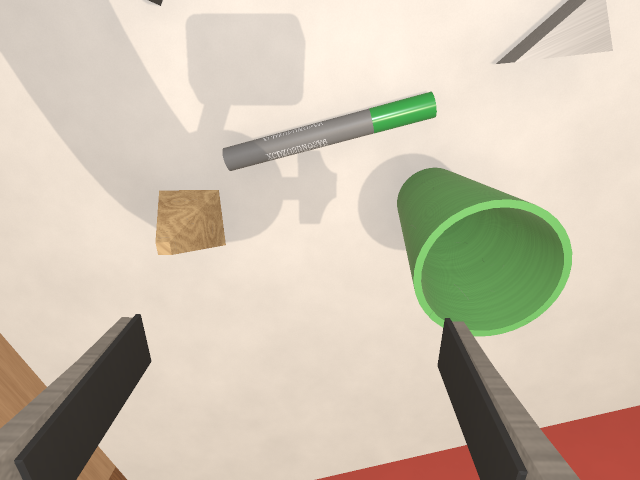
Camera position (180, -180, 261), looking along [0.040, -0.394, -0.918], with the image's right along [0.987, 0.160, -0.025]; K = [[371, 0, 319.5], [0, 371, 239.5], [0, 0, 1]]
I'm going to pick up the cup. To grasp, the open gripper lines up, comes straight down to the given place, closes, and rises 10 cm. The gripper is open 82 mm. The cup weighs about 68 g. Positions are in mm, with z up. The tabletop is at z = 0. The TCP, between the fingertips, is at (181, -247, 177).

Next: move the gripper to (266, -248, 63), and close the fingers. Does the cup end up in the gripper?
Yes.
